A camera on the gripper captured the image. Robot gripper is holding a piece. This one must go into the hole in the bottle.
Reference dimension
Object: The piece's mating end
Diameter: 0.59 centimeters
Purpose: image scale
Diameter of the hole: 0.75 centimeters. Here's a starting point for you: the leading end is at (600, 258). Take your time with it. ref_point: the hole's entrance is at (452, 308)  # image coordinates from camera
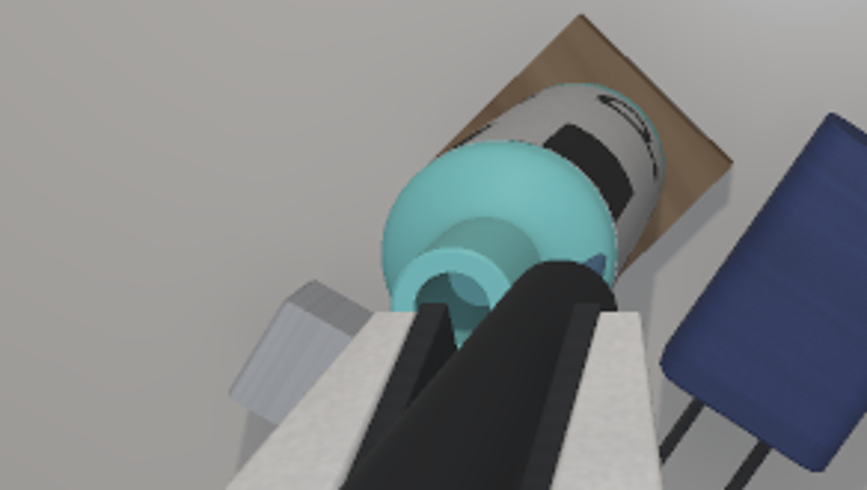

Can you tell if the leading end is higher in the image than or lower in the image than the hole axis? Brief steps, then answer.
Leading end at (600, 258), hole at (452, 308)
Gap along the axis ≈ 0.2 mm
Pushed straight in, it lands at (601, 258)
Its miss has a component of 47.4 px toward the top of the picture
Scale that way ≈ 9.64 px/mm
Offset = 47.4 / 9.64 = 4.9 mm
Final answer: higher

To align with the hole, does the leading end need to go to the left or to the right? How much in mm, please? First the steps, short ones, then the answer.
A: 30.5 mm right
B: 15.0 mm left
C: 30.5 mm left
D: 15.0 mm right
Leading end at (600, 258), hole at (452, 308)
Gap along the axis ≈ 0.2 mm
Pushed straight in, it lands at (601, 258)
Its miss has a component of 150.8 px to the right
Scale that way ≈ 10.02 px/mm
Offset = 150.8 / 10.02 = 15.0 mm
Final answer: B

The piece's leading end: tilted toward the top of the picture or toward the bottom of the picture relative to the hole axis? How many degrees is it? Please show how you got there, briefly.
Leading end at (600, 258)
50 mm back along its center line: (452, 466)
If it were straight, that would be at (508, 412)
The difference has a component of 54.3 px toward the bottom of the picture
At about 13.67 px/mm, that's 54.3 / 13.67 = 4.0 mm
Its back end leans asin(4.0 / 50) = 5° that way, so its leading end points toward the top of the picture
Final answer: 5° up

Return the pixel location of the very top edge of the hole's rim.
(450, 271)

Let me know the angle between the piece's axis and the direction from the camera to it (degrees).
21
